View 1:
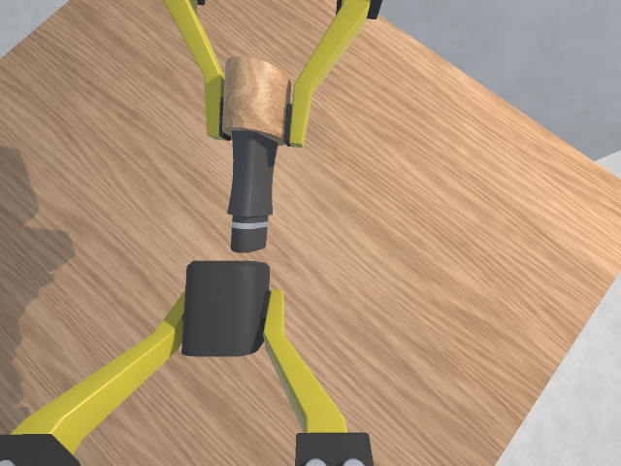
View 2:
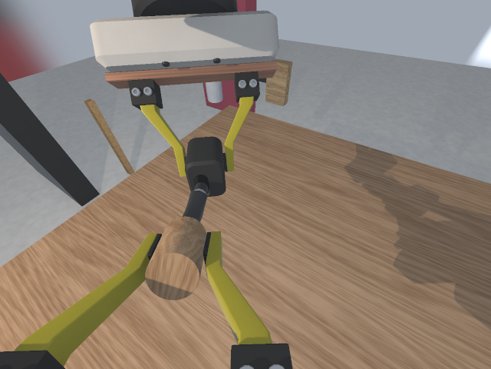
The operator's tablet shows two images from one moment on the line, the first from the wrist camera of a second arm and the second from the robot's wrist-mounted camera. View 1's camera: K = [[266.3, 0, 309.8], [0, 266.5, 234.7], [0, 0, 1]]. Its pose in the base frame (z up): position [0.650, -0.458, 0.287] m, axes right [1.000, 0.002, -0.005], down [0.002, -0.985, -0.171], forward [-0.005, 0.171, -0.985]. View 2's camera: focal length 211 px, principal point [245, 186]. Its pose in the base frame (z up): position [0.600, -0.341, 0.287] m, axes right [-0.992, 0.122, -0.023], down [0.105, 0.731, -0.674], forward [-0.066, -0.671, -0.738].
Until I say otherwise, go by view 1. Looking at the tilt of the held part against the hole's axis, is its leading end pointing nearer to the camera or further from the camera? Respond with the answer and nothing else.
Further
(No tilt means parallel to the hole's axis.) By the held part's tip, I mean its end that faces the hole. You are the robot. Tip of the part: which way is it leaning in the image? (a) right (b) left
b
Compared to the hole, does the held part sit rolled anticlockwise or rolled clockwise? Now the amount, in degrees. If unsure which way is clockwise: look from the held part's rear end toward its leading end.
Clockwise, 18°
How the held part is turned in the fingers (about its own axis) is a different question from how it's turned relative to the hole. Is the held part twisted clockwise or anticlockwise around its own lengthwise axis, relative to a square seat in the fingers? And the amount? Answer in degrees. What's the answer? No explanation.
Clockwise, 18°
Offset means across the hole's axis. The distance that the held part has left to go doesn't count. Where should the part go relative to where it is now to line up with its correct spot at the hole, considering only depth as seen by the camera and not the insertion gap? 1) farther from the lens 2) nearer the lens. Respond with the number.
2
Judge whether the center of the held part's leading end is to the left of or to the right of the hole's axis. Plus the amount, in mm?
Right, 2.3 mm
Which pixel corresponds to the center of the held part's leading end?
[249, 248]
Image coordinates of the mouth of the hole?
[243, 262]
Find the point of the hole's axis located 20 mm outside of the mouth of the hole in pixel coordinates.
[244, 216]
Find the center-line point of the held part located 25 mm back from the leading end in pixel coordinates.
[253, 191]
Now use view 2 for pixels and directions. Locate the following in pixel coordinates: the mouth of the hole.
[202, 185]
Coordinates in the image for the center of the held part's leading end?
[200, 193]
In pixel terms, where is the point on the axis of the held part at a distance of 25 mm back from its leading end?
[193, 214]
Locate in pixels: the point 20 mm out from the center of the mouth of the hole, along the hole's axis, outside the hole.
[201, 206]
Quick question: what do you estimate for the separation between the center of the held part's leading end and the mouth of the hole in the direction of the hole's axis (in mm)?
5.9 mm
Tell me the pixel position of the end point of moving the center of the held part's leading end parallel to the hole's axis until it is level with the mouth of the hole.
[200, 188]
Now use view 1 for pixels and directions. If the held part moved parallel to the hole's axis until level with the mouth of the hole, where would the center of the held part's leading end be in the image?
[248, 262]
